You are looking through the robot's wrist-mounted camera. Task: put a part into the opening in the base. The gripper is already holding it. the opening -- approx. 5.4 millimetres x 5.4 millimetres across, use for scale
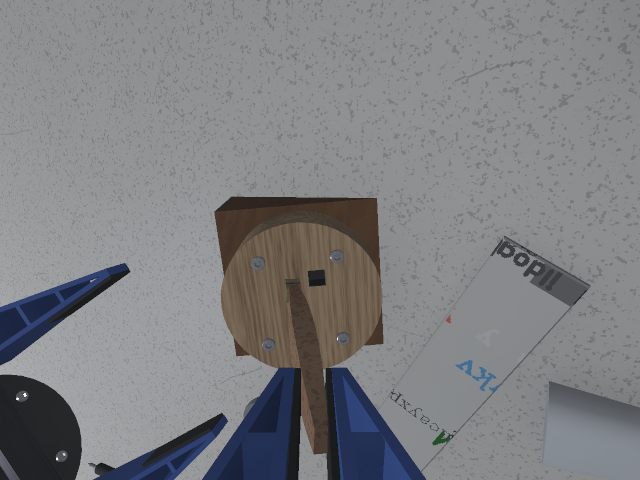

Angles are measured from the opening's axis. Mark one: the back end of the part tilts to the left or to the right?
right
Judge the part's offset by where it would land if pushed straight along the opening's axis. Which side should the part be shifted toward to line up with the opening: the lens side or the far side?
the lens side
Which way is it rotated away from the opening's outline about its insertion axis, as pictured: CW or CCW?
CW
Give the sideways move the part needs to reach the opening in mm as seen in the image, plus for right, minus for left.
+8 mm
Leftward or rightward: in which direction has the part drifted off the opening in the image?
Leftward
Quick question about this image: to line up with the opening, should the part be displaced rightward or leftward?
It should be displaced rightward.
